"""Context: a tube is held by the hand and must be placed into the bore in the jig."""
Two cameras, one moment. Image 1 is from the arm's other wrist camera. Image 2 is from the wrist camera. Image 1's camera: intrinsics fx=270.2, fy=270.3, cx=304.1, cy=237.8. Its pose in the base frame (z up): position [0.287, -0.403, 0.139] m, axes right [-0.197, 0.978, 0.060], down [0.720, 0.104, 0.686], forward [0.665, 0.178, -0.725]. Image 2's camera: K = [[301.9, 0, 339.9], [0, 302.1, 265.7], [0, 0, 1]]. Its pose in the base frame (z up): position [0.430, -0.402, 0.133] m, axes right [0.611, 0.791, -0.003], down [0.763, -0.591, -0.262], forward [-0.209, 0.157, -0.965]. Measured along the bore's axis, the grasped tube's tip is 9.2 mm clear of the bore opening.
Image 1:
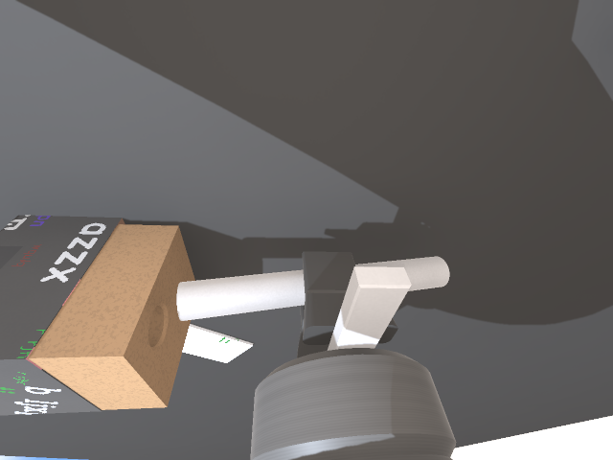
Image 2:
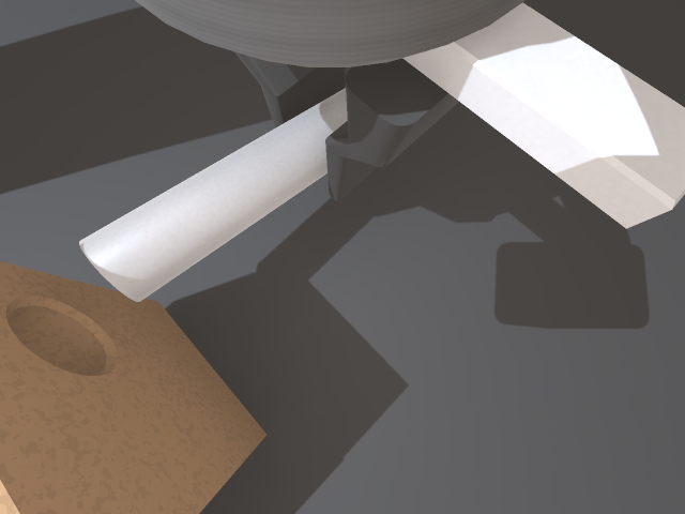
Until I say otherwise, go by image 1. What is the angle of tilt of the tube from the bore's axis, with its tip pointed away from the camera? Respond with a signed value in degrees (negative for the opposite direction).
-6
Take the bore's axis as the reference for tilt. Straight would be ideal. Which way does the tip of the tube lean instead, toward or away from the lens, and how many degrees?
Toward the lens, 6°
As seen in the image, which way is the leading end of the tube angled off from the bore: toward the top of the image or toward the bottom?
bottom
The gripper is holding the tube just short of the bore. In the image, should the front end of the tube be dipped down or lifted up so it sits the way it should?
up
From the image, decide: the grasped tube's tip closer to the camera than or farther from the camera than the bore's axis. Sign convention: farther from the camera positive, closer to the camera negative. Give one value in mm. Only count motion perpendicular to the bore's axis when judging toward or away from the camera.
-4
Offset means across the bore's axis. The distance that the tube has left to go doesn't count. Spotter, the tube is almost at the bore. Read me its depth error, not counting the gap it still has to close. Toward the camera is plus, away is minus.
+4 mm
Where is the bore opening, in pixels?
[159, 325]
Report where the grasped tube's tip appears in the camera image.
[181, 301]
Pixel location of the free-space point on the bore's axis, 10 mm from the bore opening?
[184, 325]
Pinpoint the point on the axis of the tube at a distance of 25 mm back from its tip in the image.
[243, 294]
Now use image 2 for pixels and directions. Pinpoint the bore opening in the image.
[69, 334]
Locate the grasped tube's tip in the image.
[112, 272]
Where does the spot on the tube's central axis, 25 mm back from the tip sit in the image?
[217, 205]
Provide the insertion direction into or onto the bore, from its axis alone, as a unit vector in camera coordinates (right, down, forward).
[-0.72, 0.67, -0.18]
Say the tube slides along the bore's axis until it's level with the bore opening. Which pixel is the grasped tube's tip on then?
[72, 303]
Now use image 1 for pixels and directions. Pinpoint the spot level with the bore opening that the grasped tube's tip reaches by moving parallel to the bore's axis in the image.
[157, 301]
